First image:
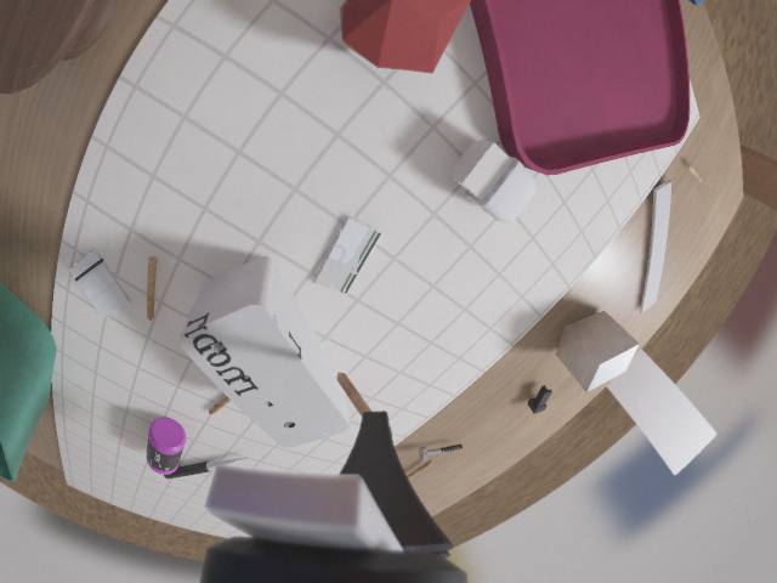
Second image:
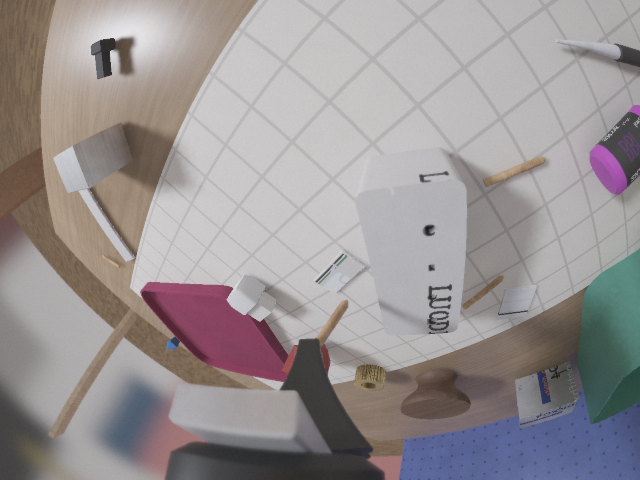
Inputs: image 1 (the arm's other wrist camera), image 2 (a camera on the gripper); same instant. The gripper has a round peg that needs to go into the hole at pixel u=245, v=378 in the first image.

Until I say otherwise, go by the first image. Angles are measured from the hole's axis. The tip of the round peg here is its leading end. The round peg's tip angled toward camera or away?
away
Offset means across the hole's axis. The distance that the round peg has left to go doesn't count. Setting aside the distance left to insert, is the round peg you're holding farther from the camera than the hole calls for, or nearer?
Nearer
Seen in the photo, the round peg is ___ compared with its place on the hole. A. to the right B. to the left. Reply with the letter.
A
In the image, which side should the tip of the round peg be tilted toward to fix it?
Right
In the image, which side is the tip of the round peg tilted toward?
Left
